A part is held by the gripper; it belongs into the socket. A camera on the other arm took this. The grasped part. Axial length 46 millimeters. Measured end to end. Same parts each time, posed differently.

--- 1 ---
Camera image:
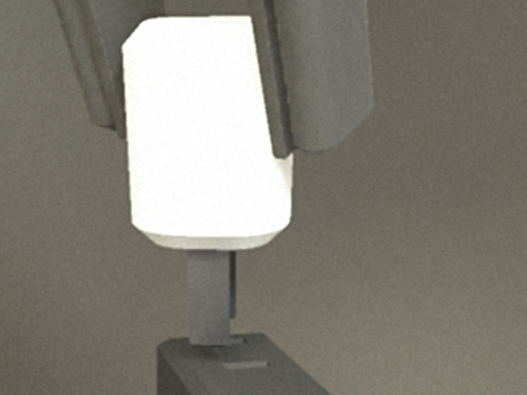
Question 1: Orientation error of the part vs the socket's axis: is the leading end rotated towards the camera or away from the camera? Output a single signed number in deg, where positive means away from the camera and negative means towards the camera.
5

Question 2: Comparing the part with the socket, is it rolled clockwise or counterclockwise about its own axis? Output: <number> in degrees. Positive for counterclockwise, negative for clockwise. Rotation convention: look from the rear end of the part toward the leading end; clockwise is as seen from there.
-22

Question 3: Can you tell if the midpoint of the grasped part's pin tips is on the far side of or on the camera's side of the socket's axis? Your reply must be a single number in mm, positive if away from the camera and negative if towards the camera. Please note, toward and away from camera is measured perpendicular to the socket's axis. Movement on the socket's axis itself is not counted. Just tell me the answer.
-0.9
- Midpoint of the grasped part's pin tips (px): (213, 330)
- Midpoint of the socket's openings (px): (236, 353)

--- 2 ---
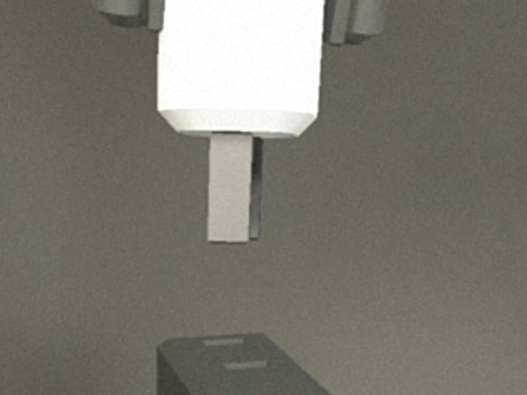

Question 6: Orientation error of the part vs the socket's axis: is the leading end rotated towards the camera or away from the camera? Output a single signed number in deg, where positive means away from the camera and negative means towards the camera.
-8

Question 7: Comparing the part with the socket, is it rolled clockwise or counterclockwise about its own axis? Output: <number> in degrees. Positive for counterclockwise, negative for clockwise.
-26

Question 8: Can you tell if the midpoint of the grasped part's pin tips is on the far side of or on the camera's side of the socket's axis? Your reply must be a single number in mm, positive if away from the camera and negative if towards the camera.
2.9
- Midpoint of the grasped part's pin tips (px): (234, 241)
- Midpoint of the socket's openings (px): (236, 353)

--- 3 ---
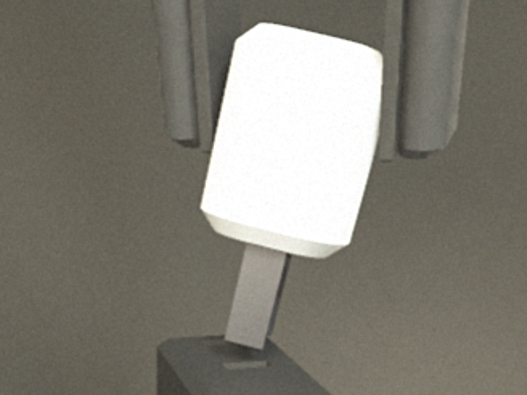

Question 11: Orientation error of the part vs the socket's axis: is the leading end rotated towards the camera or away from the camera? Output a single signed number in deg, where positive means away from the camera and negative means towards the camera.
-4

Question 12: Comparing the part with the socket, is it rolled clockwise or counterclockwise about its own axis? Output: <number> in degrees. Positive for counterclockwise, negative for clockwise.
-26

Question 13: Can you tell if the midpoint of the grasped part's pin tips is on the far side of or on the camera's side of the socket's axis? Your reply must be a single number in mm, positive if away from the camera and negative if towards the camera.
0.4
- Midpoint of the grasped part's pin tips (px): (248, 338)
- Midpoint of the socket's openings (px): (236, 353)

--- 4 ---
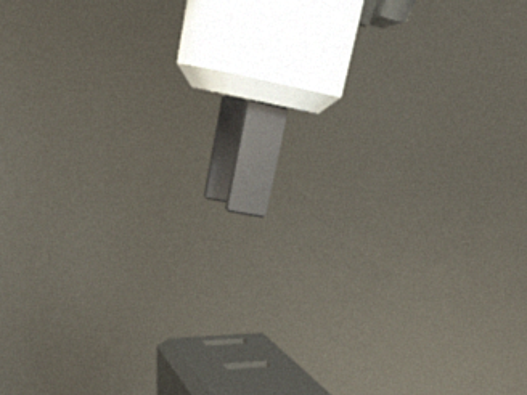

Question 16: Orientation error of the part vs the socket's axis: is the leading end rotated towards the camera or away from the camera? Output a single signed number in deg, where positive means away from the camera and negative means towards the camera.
-3

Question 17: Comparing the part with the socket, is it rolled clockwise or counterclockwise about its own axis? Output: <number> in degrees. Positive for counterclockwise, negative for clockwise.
0

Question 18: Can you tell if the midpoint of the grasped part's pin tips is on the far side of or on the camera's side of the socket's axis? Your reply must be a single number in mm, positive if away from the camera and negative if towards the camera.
4.2
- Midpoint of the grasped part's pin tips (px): (233, 207)
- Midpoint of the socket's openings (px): (236, 353)
